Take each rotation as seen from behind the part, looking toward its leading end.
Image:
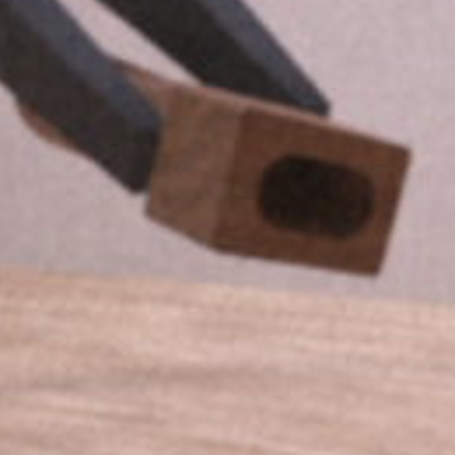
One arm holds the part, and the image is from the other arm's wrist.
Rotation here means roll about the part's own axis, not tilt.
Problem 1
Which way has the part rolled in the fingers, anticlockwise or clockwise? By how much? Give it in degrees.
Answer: 19° anticlockwise
